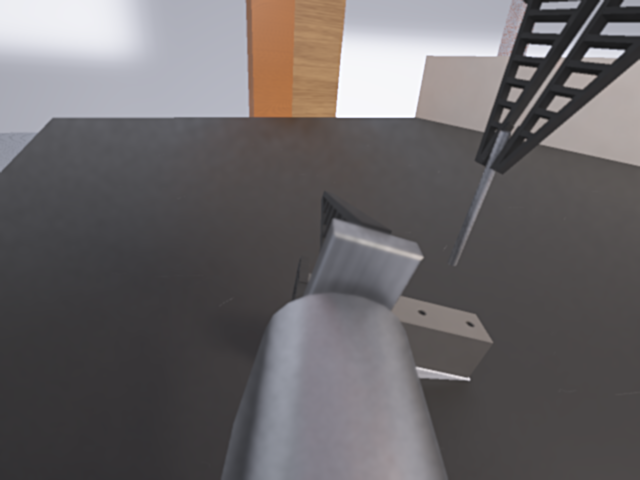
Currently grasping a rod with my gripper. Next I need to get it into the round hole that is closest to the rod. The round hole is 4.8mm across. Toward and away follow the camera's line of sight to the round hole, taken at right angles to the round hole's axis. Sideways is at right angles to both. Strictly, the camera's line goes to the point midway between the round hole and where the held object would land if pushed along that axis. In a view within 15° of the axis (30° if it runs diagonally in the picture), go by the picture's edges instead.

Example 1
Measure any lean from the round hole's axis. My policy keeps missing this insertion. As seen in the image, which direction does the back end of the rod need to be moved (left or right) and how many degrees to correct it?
Right, 5 degrees
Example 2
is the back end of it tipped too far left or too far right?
left
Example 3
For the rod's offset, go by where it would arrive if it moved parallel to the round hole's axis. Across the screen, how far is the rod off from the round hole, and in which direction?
1.4 mm to the right
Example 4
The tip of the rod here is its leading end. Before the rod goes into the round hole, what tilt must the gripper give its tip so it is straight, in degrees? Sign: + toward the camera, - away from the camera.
+8°
